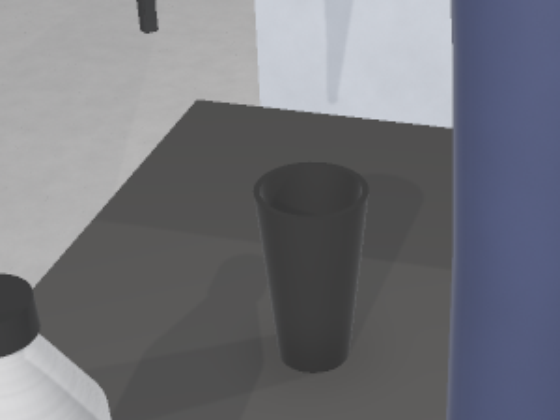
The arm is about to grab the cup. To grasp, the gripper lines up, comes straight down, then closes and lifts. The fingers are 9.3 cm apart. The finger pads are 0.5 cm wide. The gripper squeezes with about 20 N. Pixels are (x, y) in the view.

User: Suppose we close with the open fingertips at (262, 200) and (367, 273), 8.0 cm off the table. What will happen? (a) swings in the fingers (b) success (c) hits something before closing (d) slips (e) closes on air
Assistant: b
